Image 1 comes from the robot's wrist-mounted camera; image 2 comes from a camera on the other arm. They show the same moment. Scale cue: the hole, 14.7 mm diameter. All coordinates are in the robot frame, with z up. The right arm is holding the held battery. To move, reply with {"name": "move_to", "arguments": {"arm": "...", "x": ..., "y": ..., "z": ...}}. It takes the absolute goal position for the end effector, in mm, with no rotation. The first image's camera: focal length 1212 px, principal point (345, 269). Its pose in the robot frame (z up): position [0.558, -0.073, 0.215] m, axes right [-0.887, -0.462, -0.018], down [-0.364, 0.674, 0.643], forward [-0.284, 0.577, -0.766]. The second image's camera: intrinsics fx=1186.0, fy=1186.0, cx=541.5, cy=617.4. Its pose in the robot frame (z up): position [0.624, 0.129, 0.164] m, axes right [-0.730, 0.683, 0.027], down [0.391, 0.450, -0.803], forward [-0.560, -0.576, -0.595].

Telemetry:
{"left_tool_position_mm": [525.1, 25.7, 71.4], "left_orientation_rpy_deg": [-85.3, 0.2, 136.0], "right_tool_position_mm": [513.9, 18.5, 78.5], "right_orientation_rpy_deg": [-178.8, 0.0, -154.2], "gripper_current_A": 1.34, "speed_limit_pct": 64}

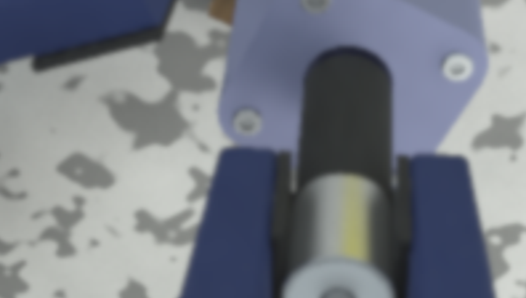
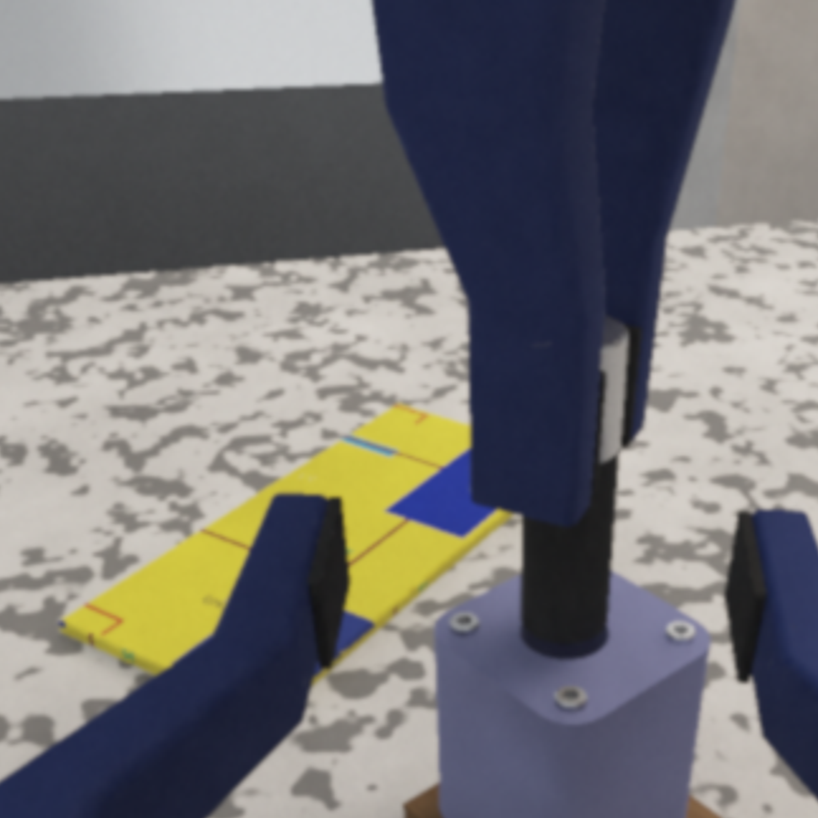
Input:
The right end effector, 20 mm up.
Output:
{"name": "move_to", "arguments": {"arm": "right", "x": 513.9, "y": 18.5, "z": 98.5}}
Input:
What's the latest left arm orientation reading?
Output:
[-85.3, 0.2, 136.0]
